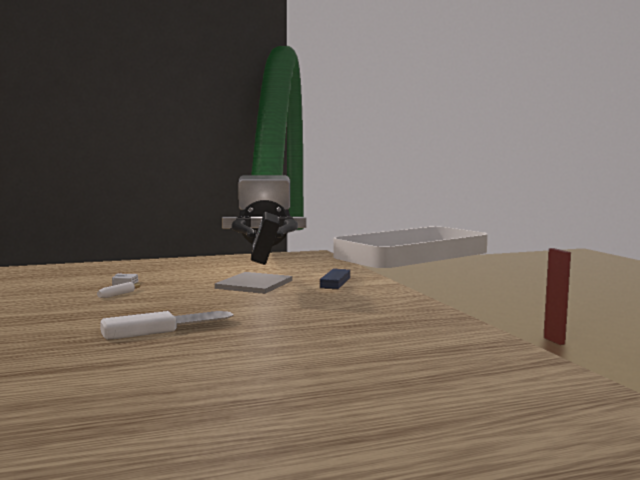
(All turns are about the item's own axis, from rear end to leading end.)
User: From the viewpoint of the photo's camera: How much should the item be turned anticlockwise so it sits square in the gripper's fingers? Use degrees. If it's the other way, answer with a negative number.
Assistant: 19.3

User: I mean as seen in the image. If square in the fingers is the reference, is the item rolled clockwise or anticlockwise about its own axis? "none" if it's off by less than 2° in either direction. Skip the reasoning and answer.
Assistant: clockwise
